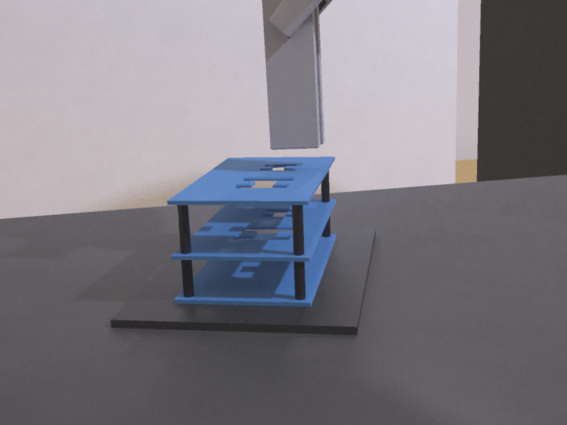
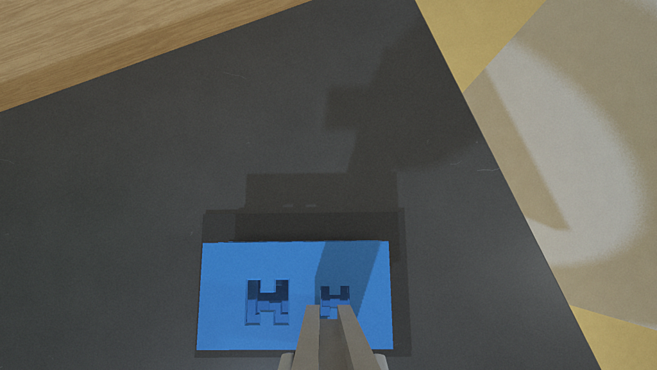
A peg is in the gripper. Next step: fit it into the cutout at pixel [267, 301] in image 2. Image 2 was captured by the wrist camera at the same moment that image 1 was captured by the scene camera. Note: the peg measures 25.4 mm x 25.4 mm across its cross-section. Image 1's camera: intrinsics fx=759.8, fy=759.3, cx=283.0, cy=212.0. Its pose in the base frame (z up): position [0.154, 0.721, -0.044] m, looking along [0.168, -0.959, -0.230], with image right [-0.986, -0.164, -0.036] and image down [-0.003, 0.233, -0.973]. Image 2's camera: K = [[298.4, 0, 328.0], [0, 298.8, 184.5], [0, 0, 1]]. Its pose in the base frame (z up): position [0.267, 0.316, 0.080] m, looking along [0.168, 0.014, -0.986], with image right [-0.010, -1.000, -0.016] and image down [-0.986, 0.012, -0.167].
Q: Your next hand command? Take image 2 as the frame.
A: Tilt the peg's tail end 2° left, pivoting on its tip. Shift the peg 38 mm left and 12 mm up in the image. Then push it straight in.
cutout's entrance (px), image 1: (263, 182)
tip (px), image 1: (298, 146)
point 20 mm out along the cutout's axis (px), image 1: (261, 142)
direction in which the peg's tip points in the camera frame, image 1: [0.05, 0.98, 0.19]
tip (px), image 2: (328, 327)
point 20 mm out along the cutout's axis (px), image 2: (259, 309)
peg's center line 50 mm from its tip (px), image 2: (331, 361)
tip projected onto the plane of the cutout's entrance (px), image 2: (328, 322)
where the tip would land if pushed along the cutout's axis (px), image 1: (299, 168)
